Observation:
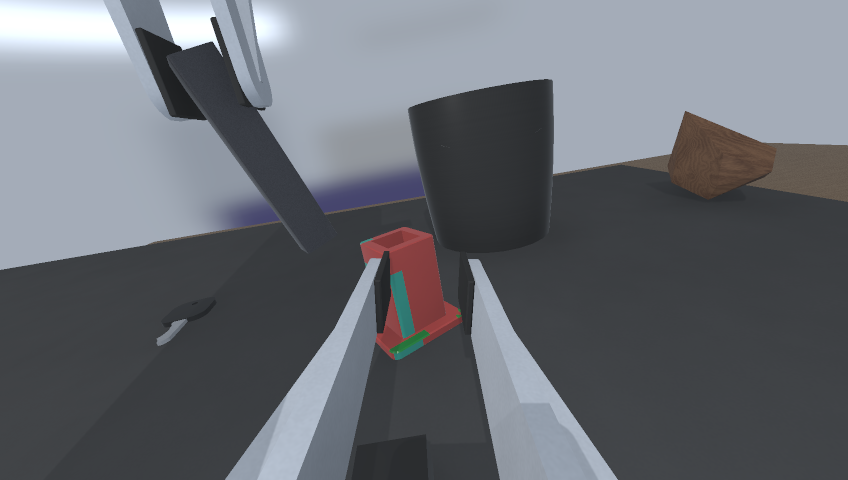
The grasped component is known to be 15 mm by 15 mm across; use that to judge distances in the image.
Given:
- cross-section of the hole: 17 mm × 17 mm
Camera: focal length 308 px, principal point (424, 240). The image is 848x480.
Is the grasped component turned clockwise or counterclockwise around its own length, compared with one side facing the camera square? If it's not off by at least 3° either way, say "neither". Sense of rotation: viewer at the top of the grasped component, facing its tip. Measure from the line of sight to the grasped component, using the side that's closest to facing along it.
counterclockwise
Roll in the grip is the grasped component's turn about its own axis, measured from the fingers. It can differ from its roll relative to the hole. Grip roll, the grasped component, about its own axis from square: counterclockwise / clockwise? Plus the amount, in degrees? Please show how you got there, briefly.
Across its tip, its midline runs from (304, 251) to (332, 232)
Square in the fingers, that would run from (304, 248) to (333, 234)
So it's rolled about 28° counterclockwise
Final answer: counterclockwise, 28°
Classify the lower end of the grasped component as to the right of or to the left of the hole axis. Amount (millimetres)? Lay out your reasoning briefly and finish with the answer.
Tip at (319, 241), hole at (395, 238)
Gap along the axis ≈ 5.1 mm
Pushed straight in, it lands at (322, 252)
Its miss has a component of 74.0 px left
Scale that way ≈ 2.22 px/mm
Offset = 74.0 / 2.22 = 33.3 mm
Final answer: left, 33.3 mm
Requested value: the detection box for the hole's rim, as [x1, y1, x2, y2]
[370, 230, 420, 248]
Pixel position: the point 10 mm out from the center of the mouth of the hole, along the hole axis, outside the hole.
(390, 217)
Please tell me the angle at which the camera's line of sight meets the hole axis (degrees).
72°
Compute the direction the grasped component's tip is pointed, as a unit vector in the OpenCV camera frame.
[0.41, 0.81, 0.42]
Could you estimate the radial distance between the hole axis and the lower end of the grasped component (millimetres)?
34.1 mm
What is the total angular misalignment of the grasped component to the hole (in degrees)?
17°
